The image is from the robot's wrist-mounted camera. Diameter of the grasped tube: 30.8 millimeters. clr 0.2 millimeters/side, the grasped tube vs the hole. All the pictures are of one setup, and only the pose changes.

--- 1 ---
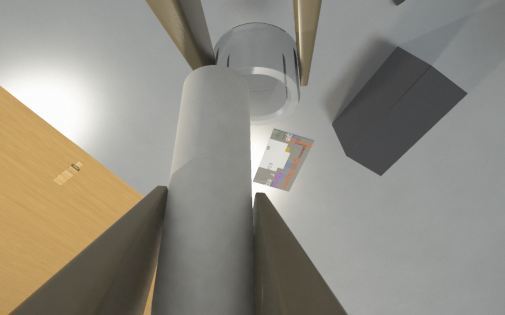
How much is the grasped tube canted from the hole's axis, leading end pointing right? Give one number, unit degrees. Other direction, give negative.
-2

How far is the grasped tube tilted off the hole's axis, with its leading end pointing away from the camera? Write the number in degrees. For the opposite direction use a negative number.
4

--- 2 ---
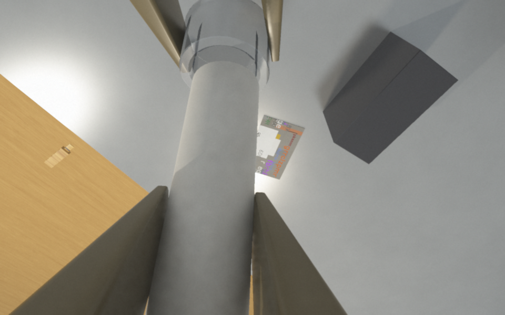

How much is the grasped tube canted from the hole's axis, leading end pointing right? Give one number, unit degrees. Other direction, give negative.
1

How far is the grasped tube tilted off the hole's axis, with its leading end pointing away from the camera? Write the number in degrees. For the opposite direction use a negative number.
2

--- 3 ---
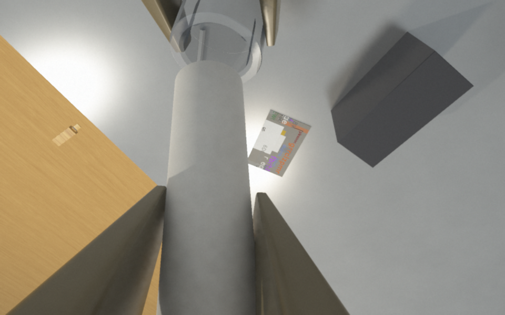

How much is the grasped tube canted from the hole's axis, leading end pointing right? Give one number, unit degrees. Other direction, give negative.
-10

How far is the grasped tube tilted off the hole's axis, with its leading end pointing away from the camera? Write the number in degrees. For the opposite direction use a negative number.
5

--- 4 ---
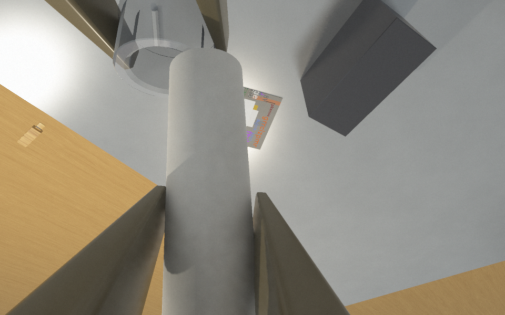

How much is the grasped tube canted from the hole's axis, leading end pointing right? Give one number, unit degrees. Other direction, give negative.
-3

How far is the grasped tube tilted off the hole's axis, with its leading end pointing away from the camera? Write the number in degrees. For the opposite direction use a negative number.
1

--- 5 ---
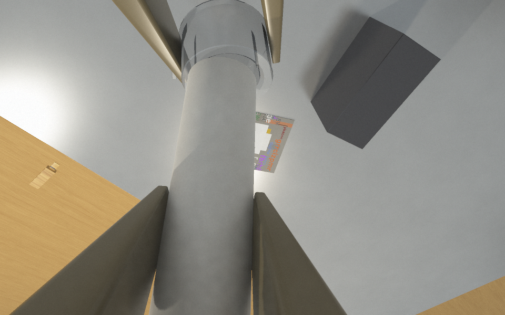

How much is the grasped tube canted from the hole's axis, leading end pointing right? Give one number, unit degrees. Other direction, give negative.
7

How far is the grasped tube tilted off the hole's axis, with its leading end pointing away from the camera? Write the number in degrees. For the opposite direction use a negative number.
0

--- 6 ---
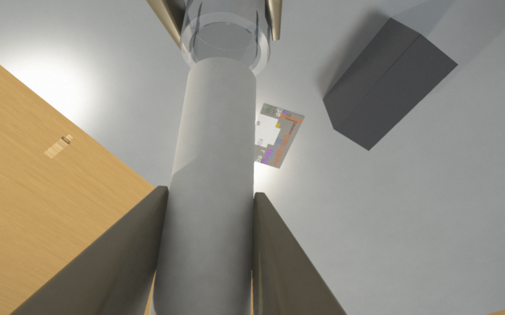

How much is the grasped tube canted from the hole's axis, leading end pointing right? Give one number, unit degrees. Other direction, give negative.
0

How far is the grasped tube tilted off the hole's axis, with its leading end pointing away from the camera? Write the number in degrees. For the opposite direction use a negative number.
0

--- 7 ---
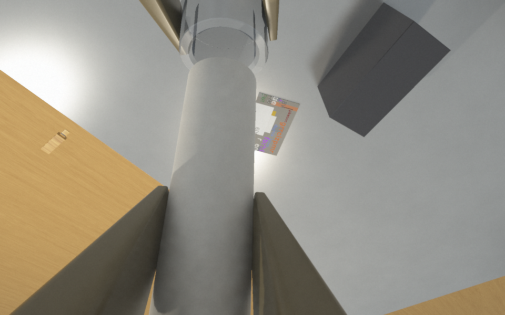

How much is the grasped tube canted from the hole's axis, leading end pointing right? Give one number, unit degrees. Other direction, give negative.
3

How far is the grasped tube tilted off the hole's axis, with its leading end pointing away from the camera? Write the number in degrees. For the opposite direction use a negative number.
3

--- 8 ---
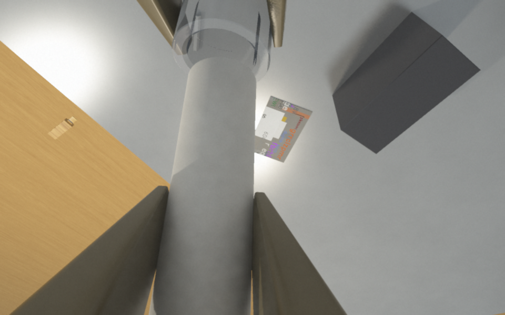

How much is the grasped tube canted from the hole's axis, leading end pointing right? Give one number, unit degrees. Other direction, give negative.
-3

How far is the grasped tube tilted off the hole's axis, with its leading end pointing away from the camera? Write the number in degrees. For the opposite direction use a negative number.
5
